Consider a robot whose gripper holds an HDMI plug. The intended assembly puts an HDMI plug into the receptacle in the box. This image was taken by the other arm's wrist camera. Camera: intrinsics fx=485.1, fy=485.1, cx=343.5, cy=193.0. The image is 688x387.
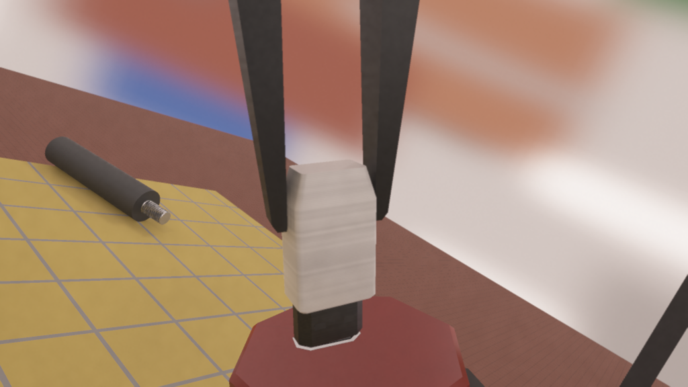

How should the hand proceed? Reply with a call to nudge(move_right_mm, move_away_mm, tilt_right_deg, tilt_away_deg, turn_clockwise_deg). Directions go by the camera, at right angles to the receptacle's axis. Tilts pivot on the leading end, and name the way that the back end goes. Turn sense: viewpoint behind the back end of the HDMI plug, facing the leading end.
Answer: nudge(-0.6, 17.0, -1, 0, 7)
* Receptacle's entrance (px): (328,338)
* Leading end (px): (330,335)
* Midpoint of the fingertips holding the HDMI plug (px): (328,222)
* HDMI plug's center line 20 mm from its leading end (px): (328,243)
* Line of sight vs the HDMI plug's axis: 58°
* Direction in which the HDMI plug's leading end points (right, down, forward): [0.01, 0.96, 0.28]
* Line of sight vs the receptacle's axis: 57°
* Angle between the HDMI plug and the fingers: 0°
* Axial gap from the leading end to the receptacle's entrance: 11.5 mm
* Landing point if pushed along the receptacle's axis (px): (332,384)
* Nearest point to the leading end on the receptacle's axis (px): (326,295)
